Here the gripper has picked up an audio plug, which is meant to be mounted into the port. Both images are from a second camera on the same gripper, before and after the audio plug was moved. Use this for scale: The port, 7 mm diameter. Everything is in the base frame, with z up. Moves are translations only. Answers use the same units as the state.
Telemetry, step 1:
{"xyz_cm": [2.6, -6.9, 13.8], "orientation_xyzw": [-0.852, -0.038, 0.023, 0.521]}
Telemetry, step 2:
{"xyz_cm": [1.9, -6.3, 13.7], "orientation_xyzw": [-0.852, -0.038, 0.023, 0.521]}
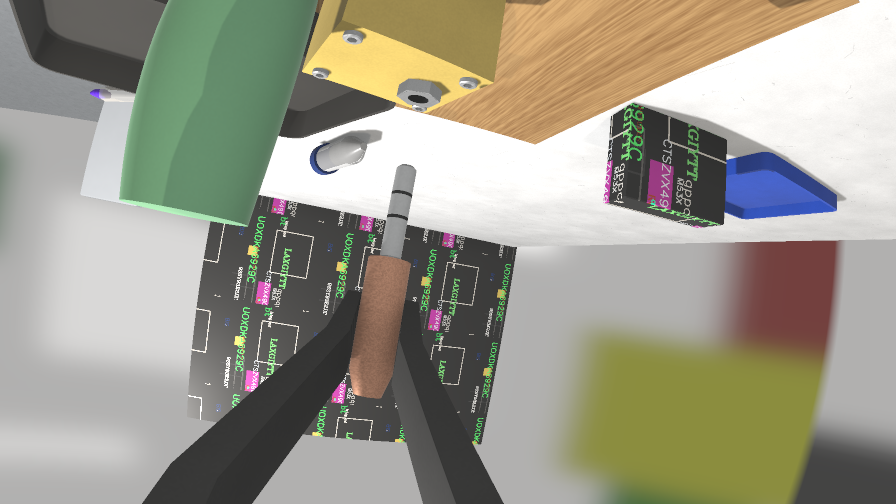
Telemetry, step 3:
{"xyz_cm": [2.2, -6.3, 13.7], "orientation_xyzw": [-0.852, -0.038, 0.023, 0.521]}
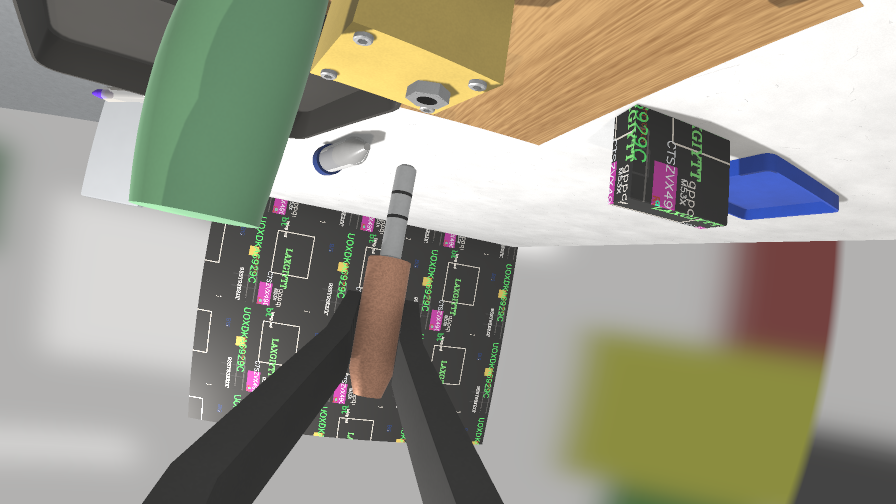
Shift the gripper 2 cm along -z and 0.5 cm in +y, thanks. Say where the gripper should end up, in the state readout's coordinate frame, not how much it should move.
[2.2, -5.8, 11.7]
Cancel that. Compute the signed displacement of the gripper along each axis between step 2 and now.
[0.3, 0.0, 0.0]
